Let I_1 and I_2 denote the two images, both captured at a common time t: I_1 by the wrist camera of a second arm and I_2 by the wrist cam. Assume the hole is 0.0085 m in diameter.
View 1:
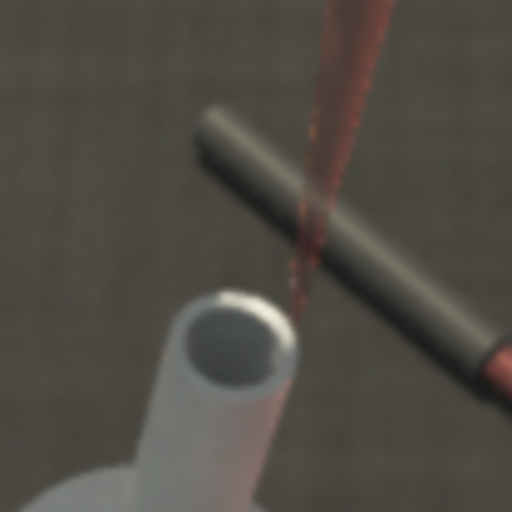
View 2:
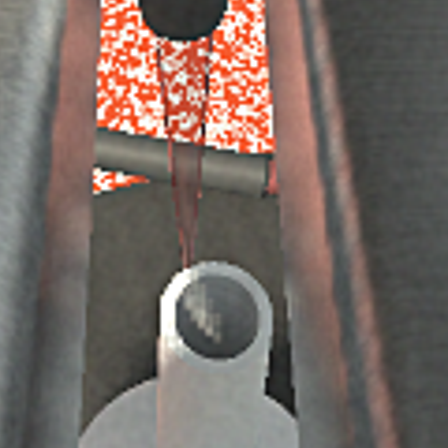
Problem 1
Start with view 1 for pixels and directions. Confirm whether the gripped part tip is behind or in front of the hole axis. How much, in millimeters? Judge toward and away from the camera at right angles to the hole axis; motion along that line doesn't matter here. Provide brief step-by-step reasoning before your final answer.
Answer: View 1: tip at (292, 321), hole at (233, 346)
View 2: tip at (187, 263), hole at (216, 316)
Let g be the gap along the axis, d the offset away from view 1's camera, and s the offset to the right in view 1
s ≈ 4.1 mm
In view 1 it looks 3.5 mm out along the axis: 0.57 g + 0.82 d - 0.01 s = 3.5
In view 2 it looks -3.3 mm across the axis (right is positive): -0.98 d - 0.21 s = -3.3
Solving: g = 2.6 mm, d = 2.5 mm
So: behind, 2.5 mm

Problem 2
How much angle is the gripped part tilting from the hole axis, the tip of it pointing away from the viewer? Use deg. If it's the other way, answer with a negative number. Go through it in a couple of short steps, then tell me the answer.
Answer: If it were straight, the gripped part would be seen about 35° from end-on
It's seen about 38° from end-on
Its tail end leans 38 - 35 = 3° away from the viewer, so its tip points toward the viewer
So: -3

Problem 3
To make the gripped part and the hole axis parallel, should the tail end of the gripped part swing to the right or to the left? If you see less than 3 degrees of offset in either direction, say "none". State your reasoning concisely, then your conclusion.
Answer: Tip at (292, 321)
30 mm back along its center line: (341, 87)
If it were straight, that would be at (362, 107)
The difference has a component of 26.1 px to the left
At about 13.05 px/mm, that's 26.1 / 13.05 = 2.0 mm
Its tail end leans asin(2.0 / 30) = 4° that way, so its tip points to the right
So: right

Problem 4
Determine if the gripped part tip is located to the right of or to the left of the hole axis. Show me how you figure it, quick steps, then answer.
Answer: Tip at (292, 321), hole at (233, 346)
Gap along the axis ≈ 2.7 mm
Pushed straight in, it lands at (286, 338)
Its miss has a component of 48.2 px to the right
Scale that way ≈ 11.69 px/mm
Offset = 48.2 / 11.69 = 4.1 mm
So: right
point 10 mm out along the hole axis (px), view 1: (252, 281)
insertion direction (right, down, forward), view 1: [-0.16, 0.57, 0.80]
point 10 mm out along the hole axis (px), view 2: (221, 264)
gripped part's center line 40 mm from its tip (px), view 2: (183, 43)
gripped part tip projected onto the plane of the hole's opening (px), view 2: (186, 277)
